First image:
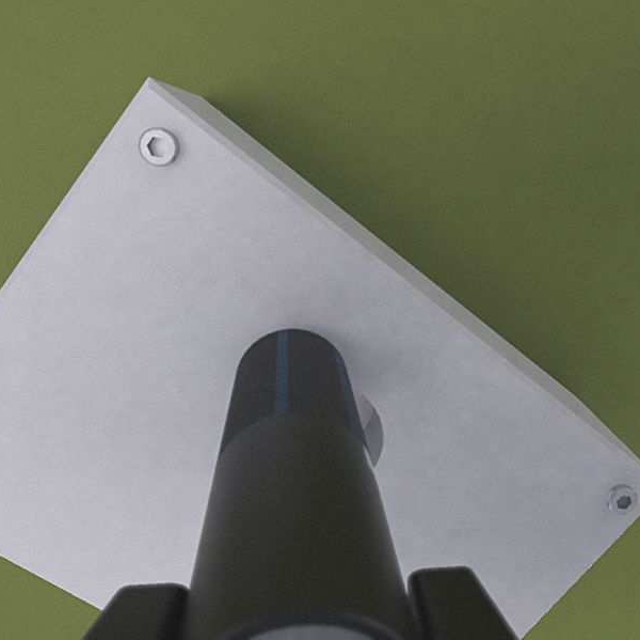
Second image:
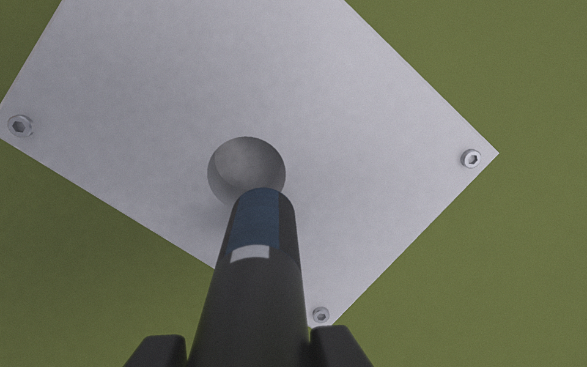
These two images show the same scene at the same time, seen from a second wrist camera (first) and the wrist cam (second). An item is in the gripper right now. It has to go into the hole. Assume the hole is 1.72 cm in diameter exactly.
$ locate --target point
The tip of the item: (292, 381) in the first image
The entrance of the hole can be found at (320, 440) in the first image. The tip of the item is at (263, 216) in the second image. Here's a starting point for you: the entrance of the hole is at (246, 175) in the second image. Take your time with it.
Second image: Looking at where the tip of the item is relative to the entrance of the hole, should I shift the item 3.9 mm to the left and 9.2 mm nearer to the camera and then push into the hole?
No. Swing the item's tail end 2.7° to the right, pivoting on its tip. Then make that move, and push it straight in.
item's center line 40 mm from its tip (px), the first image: (297, 596)
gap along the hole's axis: 1.7 mm
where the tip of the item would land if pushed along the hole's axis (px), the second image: (263, 213)
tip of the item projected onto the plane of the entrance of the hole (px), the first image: (292, 376)
